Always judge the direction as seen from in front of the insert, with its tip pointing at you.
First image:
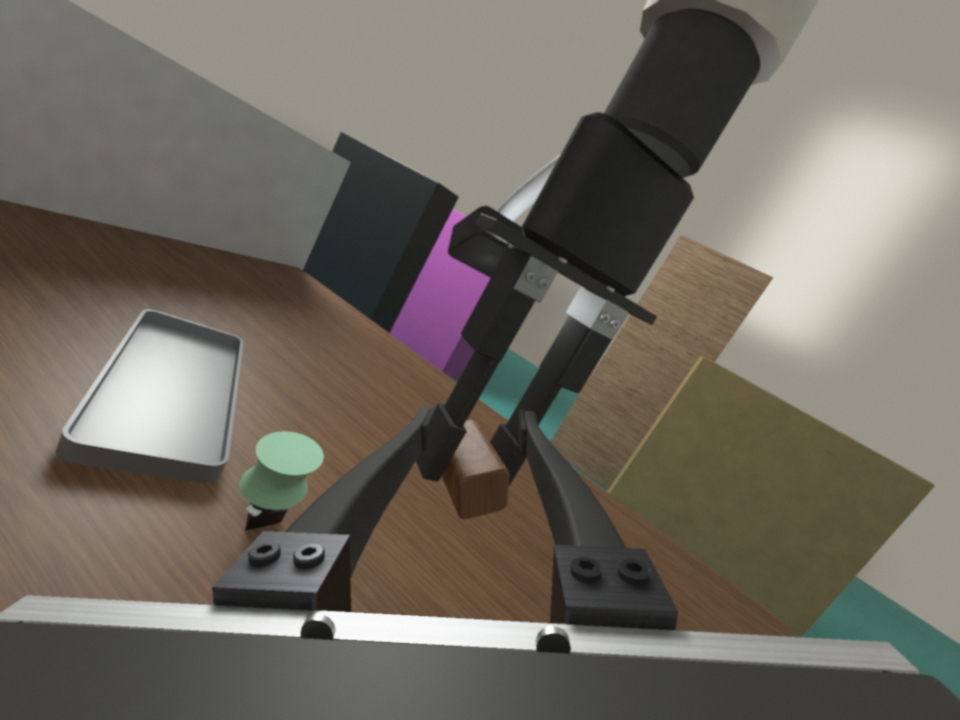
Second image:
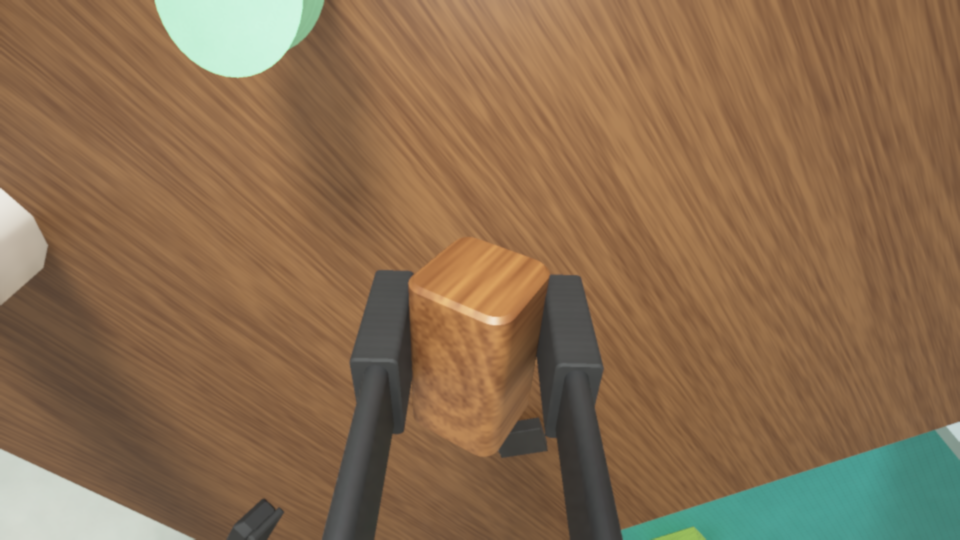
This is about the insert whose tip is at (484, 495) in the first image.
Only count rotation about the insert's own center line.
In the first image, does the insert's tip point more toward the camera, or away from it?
toward
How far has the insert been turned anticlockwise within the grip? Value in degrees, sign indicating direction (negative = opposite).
29.9
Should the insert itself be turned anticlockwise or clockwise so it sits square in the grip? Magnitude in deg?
clockwise, 29.9°
